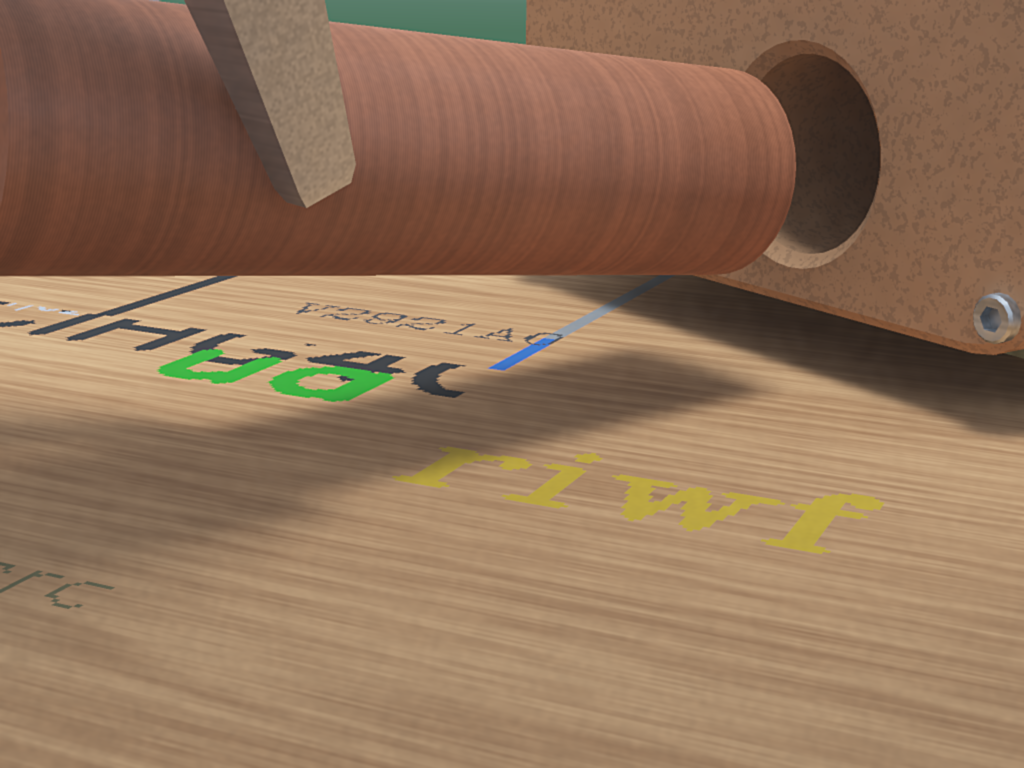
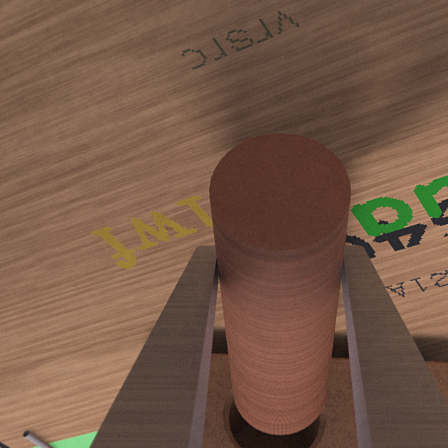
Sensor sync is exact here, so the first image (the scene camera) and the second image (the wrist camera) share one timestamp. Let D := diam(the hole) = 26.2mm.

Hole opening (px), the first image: (796, 155)
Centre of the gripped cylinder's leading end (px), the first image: (717, 172)
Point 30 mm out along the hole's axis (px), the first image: (615, 170)
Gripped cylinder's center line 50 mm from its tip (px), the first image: (393, 154)
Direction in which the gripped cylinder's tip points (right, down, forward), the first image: [0.77, -0.05, 0.63]
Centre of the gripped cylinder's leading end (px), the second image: (280, 388)
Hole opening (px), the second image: (274, 415)
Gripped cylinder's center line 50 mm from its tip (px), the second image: (280, 306)
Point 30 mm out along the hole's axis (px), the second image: (283, 362)
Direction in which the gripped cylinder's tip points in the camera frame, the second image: [0.00, 0.57, 0.82]
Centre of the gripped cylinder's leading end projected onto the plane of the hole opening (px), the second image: (276, 410)
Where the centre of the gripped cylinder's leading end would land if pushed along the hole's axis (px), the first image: (793, 166)

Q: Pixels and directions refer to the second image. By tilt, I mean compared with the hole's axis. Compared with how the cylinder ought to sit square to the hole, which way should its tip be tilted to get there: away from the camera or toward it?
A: Toward it

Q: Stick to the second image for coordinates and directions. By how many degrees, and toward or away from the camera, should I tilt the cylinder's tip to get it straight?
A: 7.1 degrees, toward the camera.

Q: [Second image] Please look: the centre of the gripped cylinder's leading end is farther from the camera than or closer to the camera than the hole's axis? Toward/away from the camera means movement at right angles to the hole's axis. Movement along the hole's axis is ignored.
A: Farther

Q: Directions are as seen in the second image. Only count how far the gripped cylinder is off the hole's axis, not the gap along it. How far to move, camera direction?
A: 1 mm toward the camera.

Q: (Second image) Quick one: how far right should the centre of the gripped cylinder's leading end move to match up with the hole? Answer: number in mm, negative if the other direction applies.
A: 0

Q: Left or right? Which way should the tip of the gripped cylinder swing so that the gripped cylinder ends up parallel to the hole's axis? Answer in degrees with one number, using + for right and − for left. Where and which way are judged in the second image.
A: -3.4

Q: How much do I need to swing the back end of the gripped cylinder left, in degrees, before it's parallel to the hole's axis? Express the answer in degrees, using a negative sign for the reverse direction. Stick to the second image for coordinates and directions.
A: -3.4

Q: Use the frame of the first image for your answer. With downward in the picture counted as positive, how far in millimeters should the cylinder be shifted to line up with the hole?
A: -1 mm

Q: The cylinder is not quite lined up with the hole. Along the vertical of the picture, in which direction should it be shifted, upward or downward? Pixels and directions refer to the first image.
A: Upward
